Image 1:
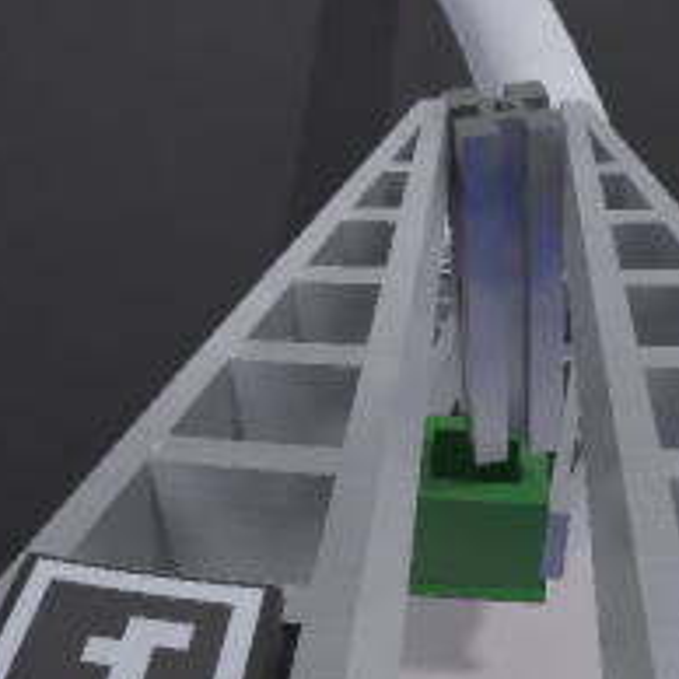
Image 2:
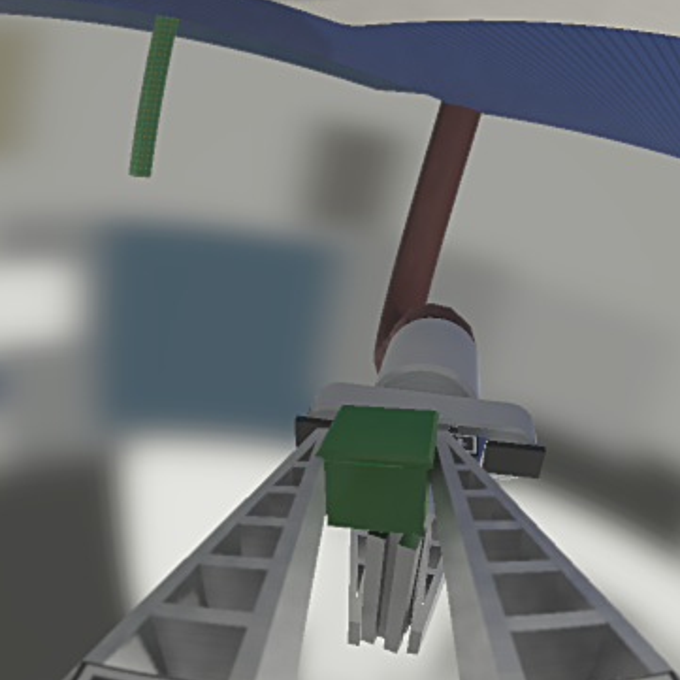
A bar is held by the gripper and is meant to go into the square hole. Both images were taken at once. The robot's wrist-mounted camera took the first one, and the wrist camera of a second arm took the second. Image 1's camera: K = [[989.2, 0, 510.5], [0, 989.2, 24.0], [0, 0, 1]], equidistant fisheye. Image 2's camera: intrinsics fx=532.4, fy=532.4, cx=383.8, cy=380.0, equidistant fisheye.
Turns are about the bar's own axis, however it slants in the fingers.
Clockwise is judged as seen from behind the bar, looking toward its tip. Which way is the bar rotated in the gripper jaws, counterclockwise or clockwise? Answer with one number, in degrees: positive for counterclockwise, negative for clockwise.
13

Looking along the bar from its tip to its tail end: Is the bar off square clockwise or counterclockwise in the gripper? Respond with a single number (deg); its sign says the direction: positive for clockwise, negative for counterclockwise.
13

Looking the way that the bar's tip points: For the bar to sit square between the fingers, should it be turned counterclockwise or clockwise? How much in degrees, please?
13° clockwise

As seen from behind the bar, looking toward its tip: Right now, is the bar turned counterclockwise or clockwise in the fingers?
Counterclockwise

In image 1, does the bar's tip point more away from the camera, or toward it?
Away
